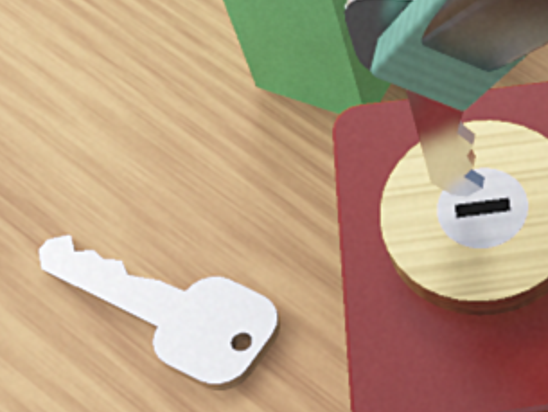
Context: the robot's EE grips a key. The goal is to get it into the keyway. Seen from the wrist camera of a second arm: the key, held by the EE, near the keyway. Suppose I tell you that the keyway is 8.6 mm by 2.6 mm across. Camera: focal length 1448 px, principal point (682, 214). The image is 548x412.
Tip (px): (460, 190)
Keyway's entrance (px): (482, 207)
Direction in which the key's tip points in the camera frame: [-0.01, 0.50, 0.86]
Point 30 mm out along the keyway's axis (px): (462, 106)
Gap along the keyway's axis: 3.8 mm
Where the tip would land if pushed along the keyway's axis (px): (463, 202)
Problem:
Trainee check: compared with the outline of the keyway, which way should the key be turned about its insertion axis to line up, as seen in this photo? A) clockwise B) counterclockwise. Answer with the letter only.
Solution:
B
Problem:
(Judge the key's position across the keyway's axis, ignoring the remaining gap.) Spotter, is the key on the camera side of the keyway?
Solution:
No
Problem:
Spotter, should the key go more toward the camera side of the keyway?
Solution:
Yes
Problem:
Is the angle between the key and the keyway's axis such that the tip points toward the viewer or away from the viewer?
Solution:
Toward
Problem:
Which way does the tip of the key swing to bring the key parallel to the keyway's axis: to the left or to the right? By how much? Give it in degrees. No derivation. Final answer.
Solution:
0°
